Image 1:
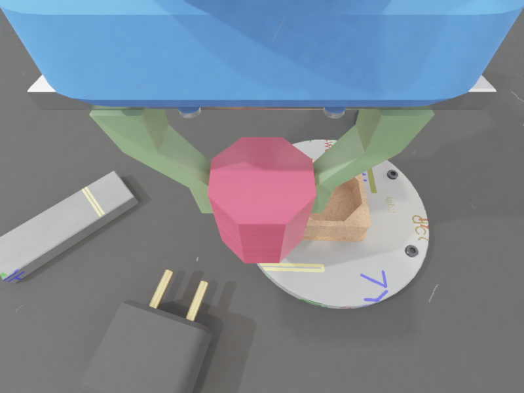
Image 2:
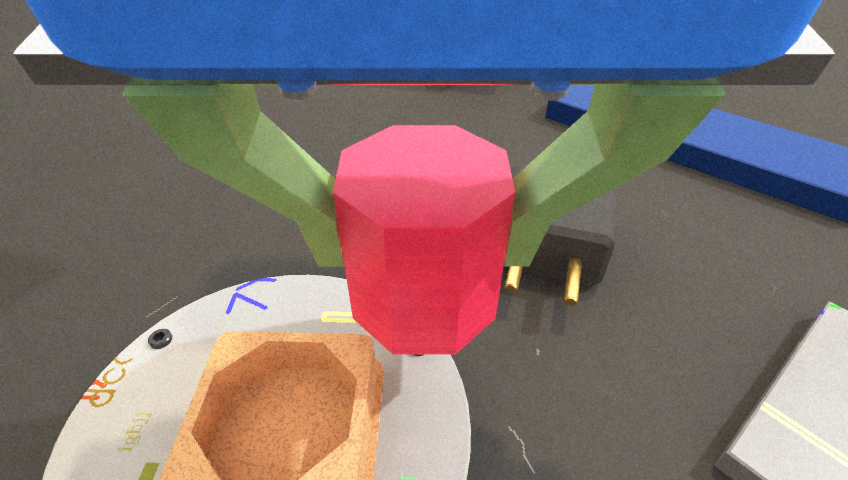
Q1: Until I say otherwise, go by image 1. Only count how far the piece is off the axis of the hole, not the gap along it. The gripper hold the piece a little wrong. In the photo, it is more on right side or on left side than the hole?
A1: Left side
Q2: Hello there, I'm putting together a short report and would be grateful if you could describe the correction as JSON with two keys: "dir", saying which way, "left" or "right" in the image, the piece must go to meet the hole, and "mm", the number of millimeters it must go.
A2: {"dir": "right", "mm": 27.8}
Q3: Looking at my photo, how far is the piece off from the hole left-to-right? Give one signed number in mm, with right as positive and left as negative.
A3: -27.8 mm
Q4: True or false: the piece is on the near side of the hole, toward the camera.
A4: True
